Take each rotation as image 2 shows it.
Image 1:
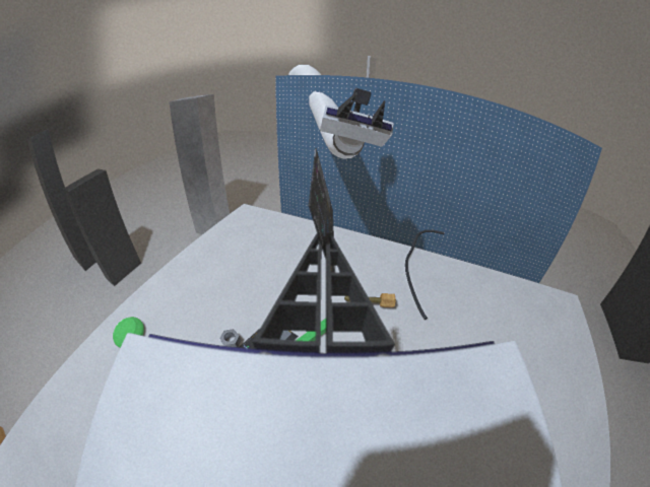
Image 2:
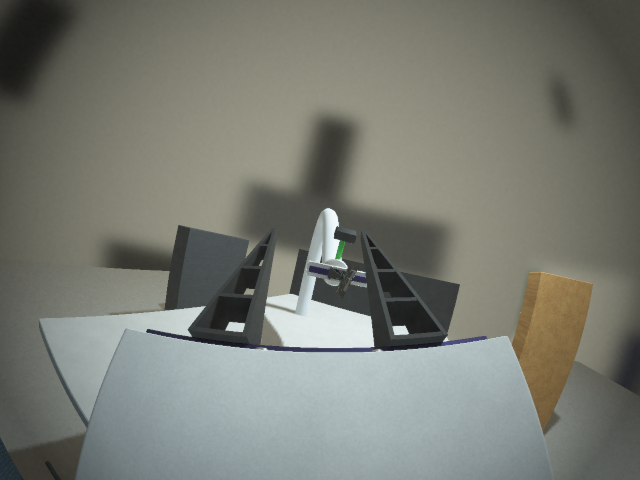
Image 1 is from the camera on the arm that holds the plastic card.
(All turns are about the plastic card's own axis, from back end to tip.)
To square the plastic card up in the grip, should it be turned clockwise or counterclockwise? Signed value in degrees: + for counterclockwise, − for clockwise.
15
